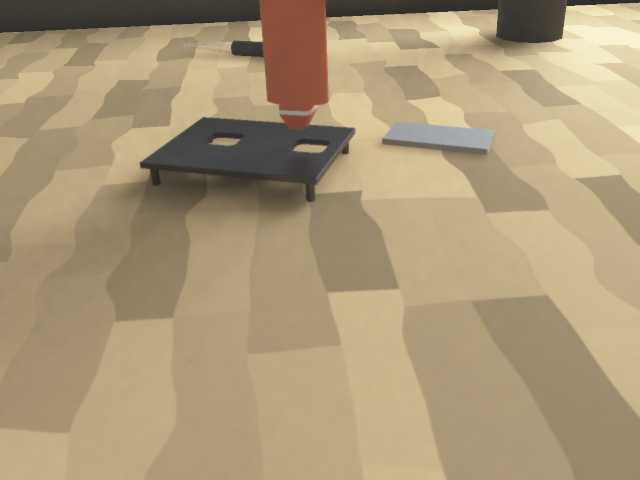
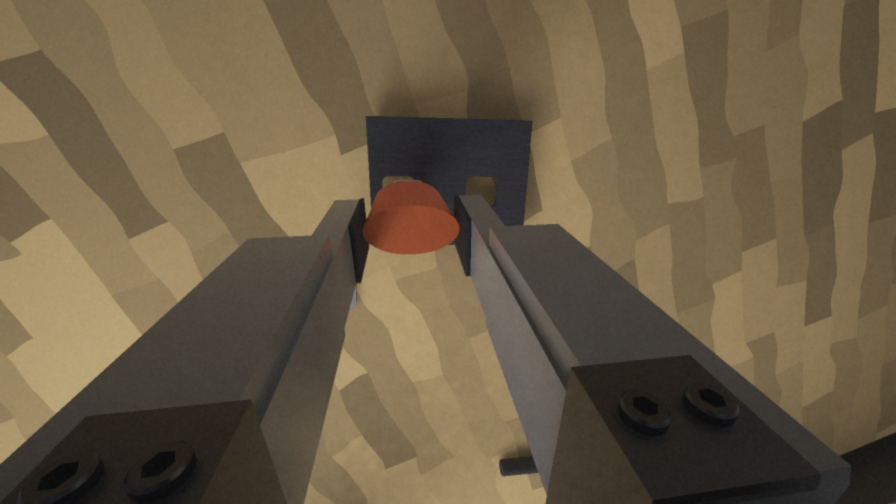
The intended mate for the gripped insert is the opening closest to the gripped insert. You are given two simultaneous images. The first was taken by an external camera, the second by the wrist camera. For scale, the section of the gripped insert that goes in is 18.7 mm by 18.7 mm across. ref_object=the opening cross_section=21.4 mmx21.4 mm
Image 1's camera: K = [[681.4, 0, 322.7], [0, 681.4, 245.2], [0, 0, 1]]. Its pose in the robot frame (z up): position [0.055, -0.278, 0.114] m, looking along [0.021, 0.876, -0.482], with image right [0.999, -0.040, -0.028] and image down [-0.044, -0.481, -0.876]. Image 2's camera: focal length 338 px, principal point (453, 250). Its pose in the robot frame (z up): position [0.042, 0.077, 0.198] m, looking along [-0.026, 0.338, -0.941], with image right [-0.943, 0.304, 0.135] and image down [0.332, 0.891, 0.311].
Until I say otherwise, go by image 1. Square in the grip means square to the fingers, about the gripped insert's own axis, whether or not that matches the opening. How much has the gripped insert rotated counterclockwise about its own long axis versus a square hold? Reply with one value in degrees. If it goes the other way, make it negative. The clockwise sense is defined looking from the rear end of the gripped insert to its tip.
-1
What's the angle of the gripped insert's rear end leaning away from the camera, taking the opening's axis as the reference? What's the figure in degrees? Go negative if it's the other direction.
+1
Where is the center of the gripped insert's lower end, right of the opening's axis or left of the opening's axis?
Left
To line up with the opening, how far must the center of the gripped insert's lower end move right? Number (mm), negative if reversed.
+5.8
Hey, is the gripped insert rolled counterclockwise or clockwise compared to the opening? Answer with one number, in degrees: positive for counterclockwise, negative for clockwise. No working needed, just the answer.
+1
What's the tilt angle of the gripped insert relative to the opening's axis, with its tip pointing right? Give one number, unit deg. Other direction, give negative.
0
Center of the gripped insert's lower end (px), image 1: (299, 126)
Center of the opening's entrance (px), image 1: (309, 145)
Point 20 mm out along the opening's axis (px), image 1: (308, 113)
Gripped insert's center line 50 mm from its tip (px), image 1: (294, 40)
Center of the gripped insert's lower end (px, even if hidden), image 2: (407, 193)
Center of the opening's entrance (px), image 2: (398, 192)
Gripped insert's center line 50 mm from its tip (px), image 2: (409, 210)
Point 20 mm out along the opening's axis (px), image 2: (398, 197)
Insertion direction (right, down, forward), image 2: [-0.14, -0.31, 0.94]
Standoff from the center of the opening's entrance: 11.7 mm
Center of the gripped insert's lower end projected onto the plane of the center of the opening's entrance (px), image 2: (407, 190)
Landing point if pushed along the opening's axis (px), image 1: (300, 145)
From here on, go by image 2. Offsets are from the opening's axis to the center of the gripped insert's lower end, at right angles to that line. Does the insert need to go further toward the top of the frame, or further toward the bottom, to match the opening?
Further toward the bottom
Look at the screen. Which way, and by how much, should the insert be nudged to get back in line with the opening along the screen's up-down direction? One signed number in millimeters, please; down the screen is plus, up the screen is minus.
+1.1 mm
